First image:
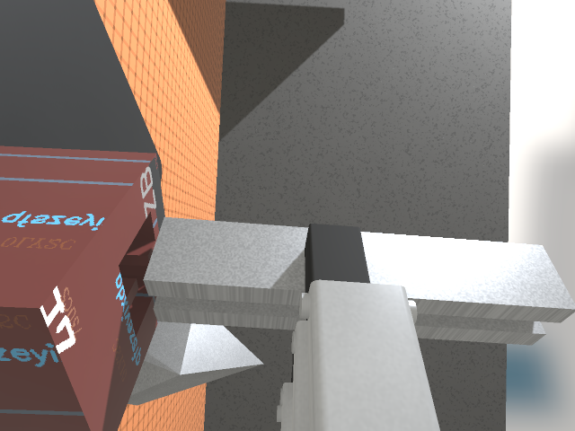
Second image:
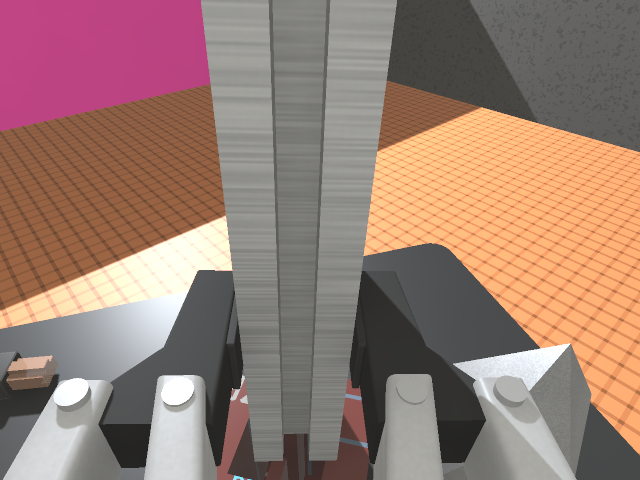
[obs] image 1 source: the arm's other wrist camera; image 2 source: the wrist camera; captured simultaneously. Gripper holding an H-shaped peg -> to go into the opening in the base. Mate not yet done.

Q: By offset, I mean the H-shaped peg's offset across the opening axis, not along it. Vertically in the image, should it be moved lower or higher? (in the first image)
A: Lower
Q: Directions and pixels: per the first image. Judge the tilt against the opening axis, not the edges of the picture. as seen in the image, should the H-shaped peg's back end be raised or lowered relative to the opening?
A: it should be raised.
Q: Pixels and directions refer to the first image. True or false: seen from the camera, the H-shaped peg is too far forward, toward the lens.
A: False
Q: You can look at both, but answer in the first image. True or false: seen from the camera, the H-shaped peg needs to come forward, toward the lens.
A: True
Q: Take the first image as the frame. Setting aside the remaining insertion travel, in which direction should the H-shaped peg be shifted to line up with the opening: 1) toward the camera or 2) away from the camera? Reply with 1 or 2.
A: 1
